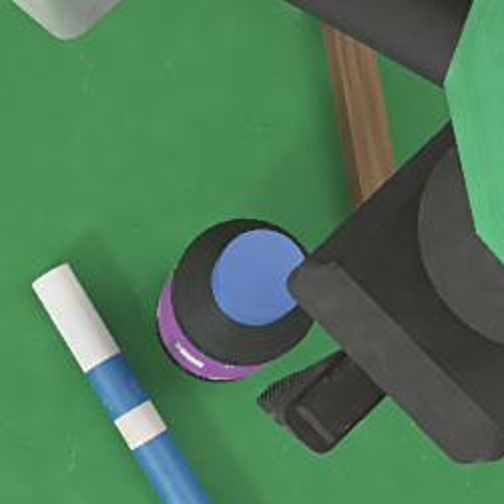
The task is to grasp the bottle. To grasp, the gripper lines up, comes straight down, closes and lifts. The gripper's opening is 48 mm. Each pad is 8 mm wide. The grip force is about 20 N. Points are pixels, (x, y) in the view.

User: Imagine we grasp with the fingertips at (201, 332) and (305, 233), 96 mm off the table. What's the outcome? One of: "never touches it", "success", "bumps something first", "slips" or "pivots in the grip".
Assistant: success
